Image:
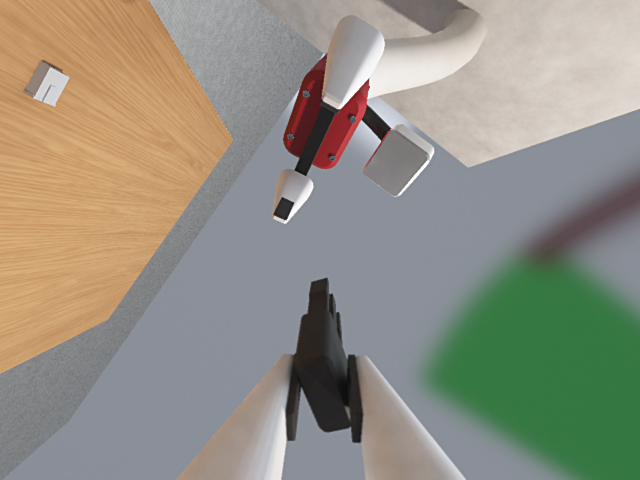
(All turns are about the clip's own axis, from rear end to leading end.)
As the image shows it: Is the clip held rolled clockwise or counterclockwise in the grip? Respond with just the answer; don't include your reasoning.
counterclockwise
